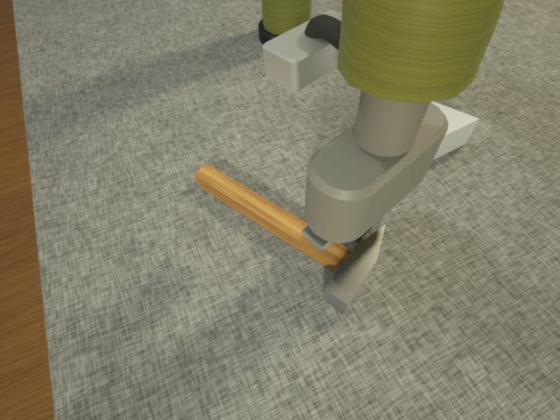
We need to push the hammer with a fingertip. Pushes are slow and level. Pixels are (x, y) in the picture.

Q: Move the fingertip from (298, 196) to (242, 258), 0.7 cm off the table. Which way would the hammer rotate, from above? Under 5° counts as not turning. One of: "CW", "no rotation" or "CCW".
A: CCW
